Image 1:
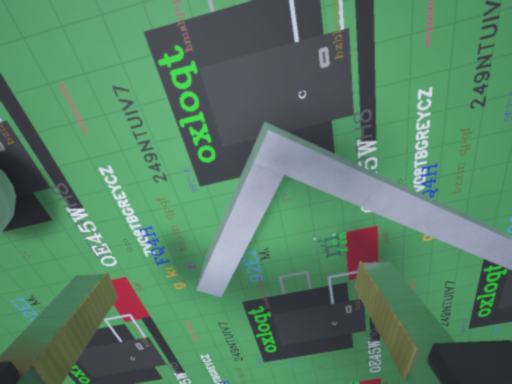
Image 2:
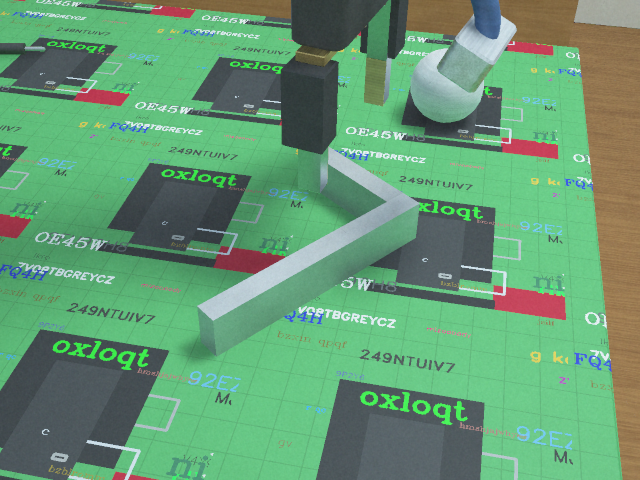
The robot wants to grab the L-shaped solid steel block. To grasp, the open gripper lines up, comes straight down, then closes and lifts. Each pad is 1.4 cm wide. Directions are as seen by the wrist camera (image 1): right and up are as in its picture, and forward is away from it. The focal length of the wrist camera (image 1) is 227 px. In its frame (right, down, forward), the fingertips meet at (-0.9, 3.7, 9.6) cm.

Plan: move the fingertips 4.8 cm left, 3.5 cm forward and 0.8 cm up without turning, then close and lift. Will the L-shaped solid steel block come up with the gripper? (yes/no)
no
